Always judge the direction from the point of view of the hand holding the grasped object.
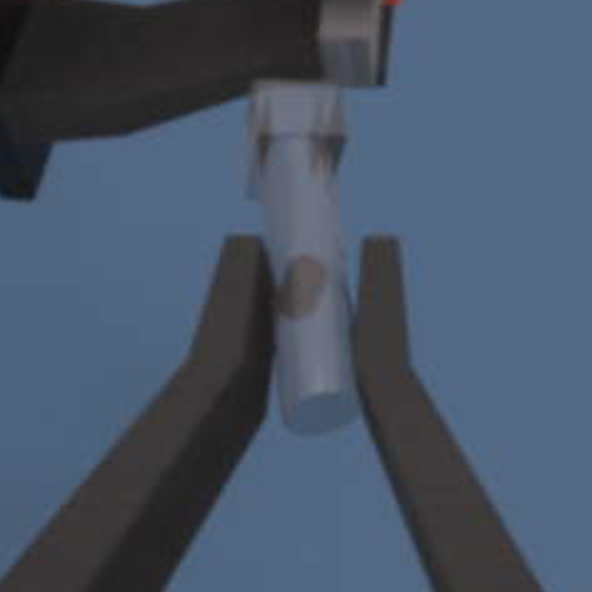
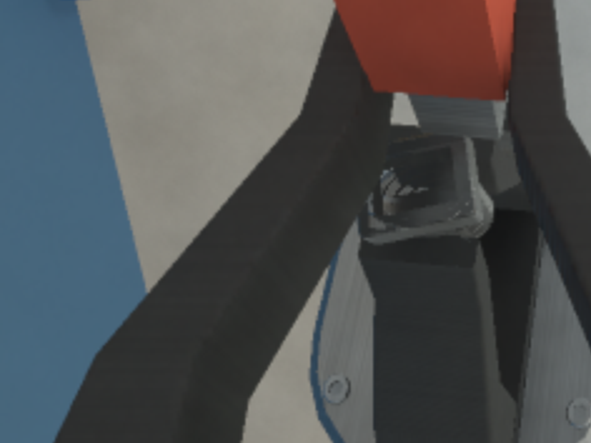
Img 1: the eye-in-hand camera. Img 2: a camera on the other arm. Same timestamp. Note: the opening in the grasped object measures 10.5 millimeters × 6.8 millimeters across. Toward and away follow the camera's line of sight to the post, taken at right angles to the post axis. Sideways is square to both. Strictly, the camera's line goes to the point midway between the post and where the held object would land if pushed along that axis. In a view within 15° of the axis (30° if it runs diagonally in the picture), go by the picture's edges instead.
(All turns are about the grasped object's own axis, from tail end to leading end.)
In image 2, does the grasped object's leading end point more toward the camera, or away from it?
toward
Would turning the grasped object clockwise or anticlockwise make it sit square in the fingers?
anticlockwise
